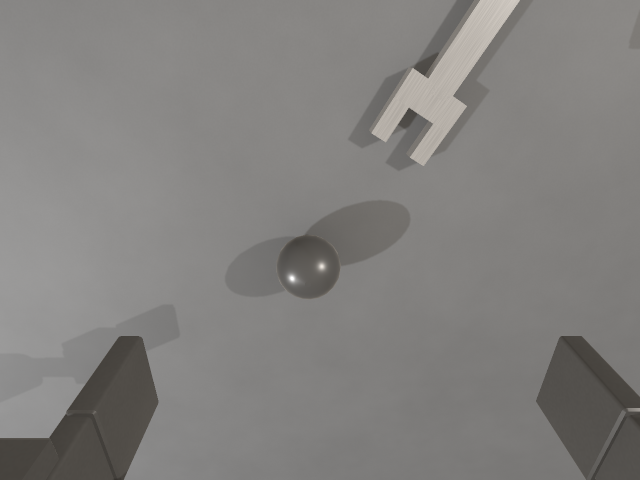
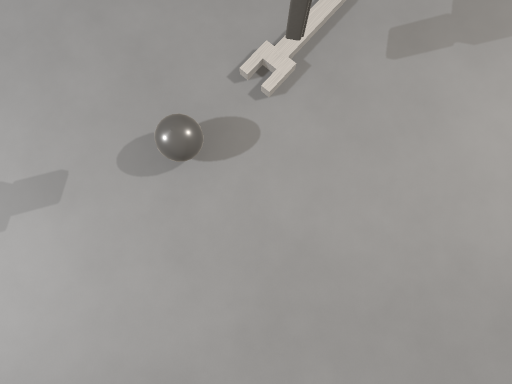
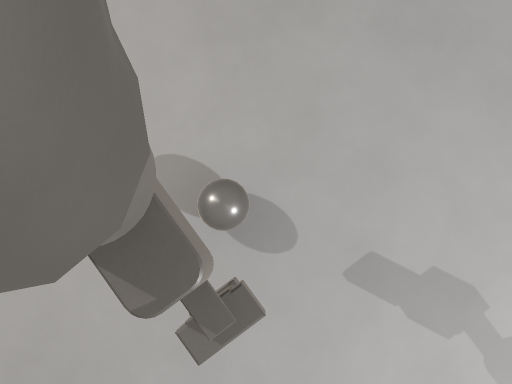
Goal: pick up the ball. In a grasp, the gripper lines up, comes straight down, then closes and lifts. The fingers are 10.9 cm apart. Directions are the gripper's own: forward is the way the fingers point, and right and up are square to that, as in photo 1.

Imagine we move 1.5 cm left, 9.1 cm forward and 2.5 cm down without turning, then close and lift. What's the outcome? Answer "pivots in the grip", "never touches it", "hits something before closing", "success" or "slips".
slips
